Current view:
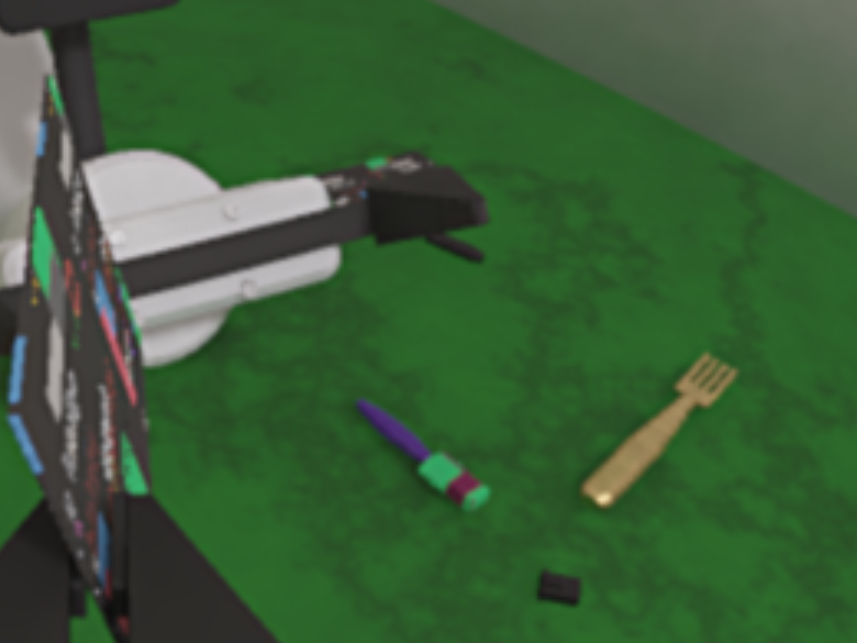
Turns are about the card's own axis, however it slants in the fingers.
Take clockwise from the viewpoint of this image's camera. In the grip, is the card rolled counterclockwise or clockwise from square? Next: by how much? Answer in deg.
17° counterclockwise
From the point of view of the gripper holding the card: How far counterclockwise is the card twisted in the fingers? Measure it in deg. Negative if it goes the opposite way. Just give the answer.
17
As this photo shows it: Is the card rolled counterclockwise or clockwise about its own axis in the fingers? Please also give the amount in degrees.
17° counterclockwise
